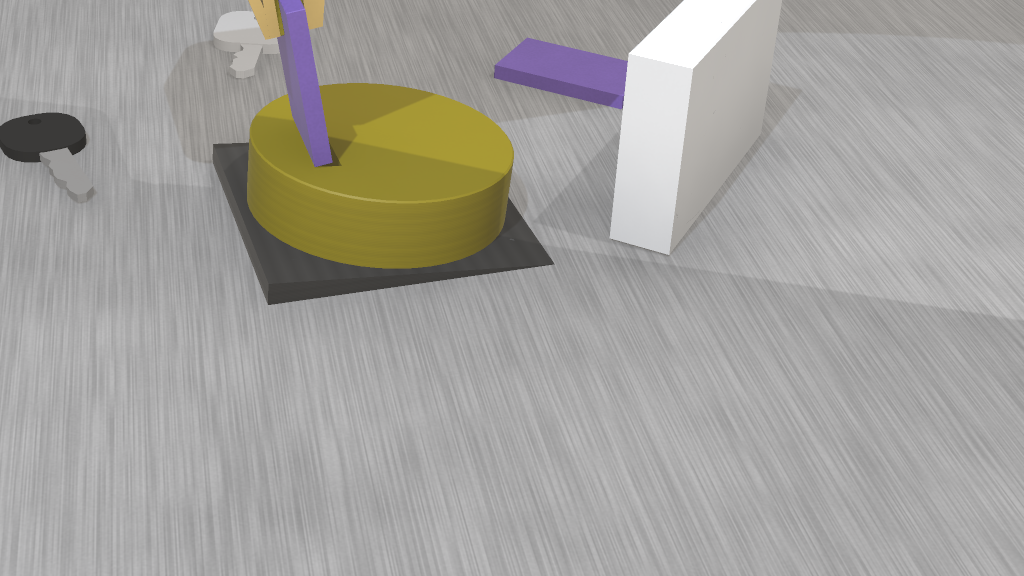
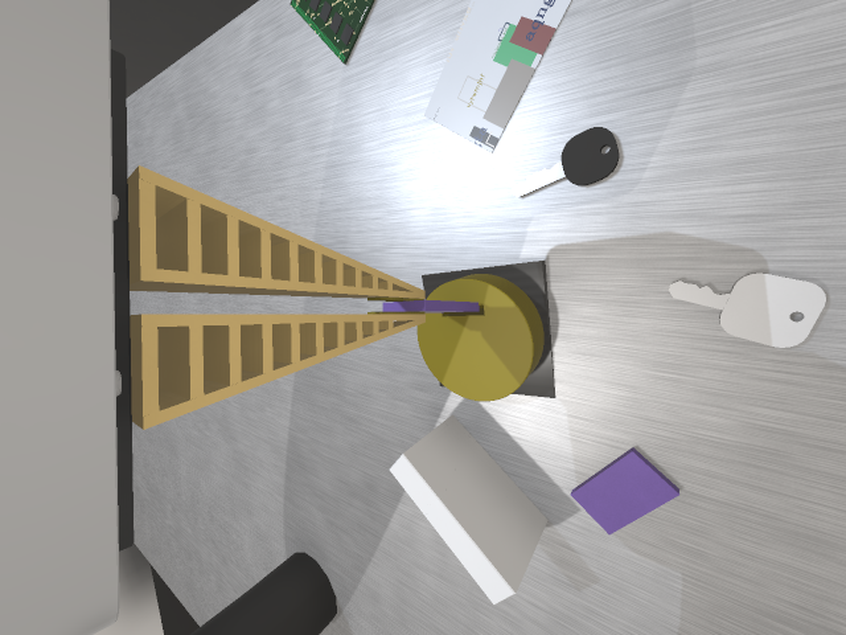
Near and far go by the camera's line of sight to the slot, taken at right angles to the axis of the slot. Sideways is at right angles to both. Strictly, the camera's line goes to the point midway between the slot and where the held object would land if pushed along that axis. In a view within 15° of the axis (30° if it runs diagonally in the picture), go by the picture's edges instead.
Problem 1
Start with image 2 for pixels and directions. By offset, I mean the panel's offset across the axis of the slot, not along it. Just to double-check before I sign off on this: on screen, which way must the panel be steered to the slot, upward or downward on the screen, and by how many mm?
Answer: Downward, 2.6 mm
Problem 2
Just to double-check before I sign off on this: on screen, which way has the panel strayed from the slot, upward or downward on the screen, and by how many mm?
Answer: Upward, 2.6 mm
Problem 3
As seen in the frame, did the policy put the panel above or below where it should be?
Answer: Above
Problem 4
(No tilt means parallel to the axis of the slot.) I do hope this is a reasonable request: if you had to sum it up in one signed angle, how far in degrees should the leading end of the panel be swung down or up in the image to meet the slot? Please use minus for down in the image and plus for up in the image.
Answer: +14°
